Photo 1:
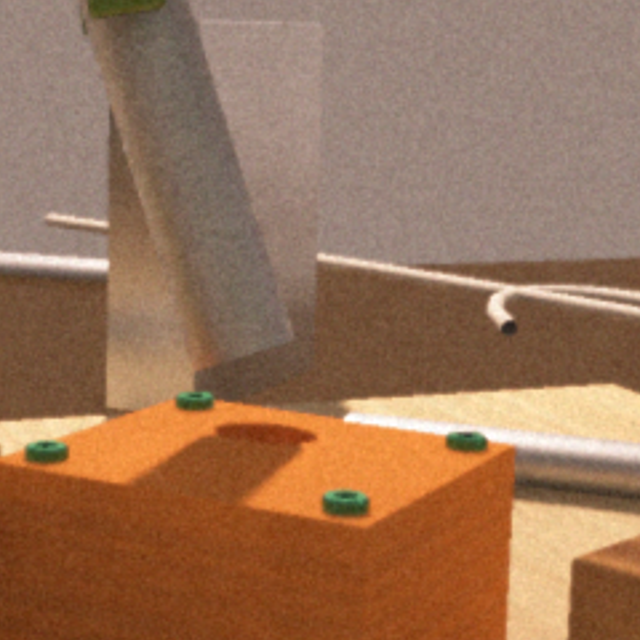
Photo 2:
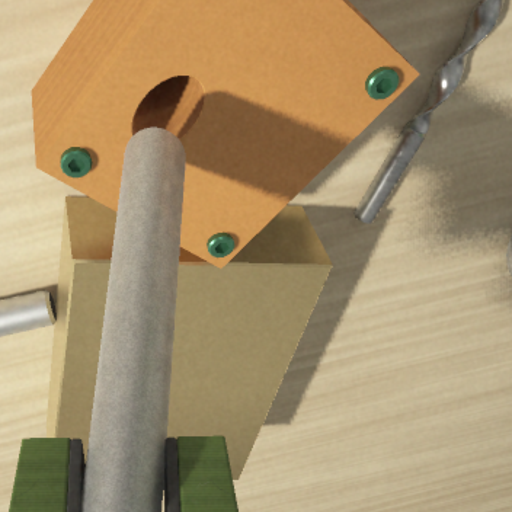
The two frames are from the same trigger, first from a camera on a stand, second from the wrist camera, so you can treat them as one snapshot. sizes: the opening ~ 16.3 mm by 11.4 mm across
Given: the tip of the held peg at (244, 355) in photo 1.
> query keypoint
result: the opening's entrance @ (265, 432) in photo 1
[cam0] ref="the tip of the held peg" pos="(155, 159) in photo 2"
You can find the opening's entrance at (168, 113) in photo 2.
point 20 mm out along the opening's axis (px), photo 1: (268, 298)
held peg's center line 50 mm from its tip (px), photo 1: (144, 34)
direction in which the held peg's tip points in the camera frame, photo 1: [0.30, 0.95, -0.01]
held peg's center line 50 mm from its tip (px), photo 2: (129, 427)
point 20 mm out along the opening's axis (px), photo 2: (188, 172)
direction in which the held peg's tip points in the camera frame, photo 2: [0.08, -0.87, 0.48]
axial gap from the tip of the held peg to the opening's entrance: 11 mm
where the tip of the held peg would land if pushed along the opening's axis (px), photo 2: (146, 128)
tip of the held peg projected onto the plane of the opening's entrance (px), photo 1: (243, 426)

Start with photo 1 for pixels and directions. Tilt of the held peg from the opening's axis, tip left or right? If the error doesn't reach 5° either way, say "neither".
right

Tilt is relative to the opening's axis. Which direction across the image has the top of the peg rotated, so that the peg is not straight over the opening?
Left

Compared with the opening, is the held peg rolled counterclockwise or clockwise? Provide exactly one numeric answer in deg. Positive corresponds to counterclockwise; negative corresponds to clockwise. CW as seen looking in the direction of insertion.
38

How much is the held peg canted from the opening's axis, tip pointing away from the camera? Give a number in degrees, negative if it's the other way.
-11

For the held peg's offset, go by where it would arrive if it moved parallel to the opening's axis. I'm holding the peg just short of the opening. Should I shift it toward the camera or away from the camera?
I should shift it toward the camera.

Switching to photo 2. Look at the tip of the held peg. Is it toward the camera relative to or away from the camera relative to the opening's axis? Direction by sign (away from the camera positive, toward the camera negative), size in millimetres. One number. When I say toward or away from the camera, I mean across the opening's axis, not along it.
1
